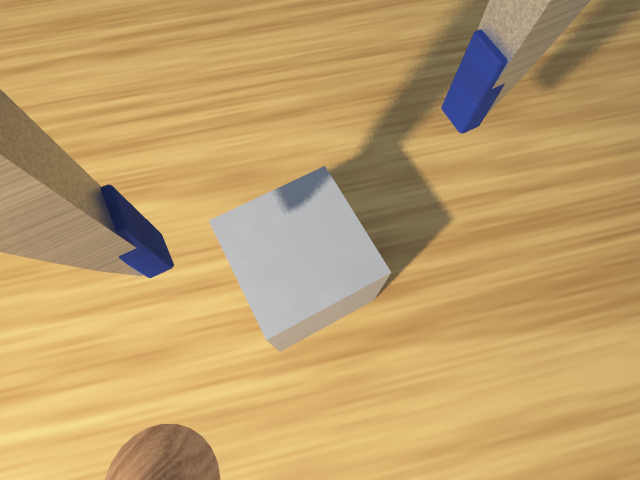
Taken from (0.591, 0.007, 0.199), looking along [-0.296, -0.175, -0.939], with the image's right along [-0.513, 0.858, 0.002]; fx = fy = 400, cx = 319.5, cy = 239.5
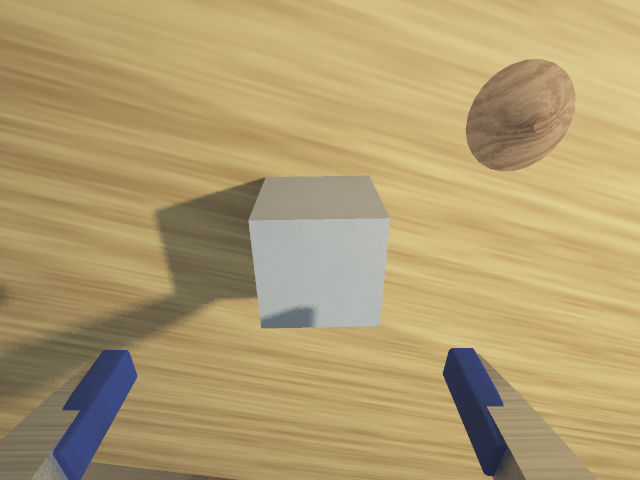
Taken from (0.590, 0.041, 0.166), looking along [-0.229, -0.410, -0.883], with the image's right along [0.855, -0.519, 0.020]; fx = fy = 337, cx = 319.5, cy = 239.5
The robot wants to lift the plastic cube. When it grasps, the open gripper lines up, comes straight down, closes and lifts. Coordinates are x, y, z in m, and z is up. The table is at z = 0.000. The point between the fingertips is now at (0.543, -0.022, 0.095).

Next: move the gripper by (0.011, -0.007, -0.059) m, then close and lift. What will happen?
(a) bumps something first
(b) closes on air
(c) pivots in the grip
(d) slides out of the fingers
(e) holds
e

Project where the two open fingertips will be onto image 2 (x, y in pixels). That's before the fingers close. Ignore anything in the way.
(225, 259) and (428, 259)

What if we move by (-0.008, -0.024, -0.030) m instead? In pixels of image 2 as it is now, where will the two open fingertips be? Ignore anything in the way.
(197, 346) and (421, 345)

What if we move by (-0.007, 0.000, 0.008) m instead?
(101, 394) and (429, 391)
